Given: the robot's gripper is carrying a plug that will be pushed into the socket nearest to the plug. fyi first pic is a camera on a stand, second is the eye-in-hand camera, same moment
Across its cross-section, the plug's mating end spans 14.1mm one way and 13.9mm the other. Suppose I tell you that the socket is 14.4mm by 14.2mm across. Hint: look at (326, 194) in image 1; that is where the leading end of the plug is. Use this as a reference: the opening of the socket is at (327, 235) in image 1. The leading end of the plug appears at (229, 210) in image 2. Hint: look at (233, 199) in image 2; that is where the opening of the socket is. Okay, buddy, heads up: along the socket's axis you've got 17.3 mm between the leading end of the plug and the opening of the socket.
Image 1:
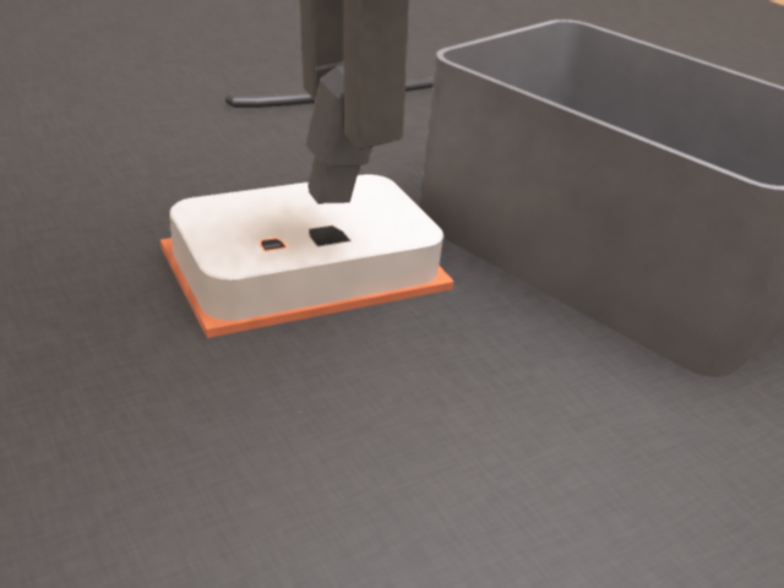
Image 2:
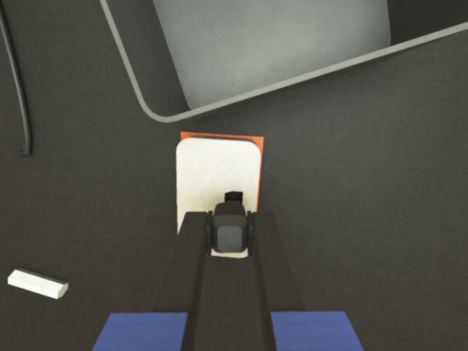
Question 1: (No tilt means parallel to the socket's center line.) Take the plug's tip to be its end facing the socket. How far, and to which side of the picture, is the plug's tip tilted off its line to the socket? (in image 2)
4° to the left

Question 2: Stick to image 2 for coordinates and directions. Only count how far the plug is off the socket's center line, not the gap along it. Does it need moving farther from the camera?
No.

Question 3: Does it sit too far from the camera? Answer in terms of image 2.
Yes.

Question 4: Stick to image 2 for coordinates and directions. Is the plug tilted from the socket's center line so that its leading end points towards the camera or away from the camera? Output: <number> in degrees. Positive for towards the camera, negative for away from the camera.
-9

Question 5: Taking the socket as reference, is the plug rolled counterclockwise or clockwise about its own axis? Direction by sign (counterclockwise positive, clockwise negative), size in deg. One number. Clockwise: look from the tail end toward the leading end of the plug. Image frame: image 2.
3
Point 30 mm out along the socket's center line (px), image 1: (331, 164)
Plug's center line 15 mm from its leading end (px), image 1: (335, 159)
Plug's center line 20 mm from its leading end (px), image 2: (229, 219)
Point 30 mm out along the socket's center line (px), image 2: (229, 217)
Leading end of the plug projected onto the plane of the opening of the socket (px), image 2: (231, 200)
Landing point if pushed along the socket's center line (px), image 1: (324, 234)
